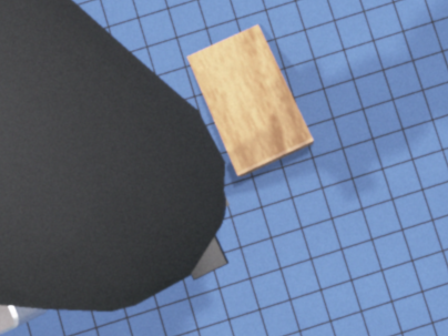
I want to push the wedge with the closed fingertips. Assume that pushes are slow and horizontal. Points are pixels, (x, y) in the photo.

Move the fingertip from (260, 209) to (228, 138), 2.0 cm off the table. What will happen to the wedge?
It slides, and turns clockwise by about 20° (seen from above).
